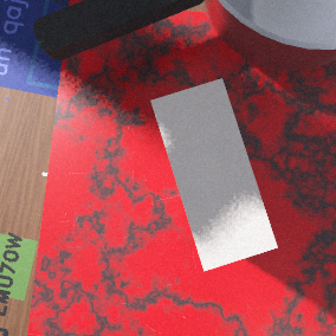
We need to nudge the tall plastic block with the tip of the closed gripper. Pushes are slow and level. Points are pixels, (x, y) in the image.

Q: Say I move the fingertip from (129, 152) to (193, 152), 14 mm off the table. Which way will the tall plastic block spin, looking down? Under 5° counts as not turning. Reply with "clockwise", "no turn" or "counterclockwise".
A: clockwise
